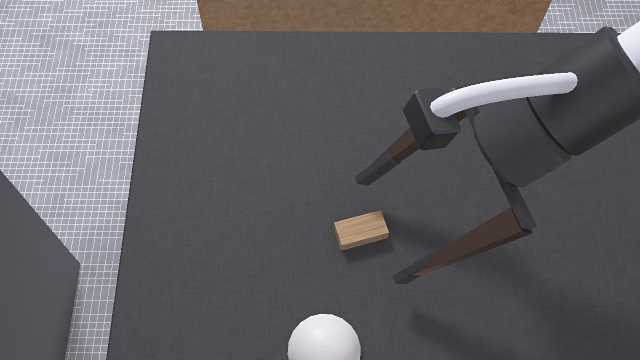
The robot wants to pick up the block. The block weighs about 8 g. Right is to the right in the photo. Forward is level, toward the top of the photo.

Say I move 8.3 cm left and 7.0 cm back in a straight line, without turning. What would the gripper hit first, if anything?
The dome
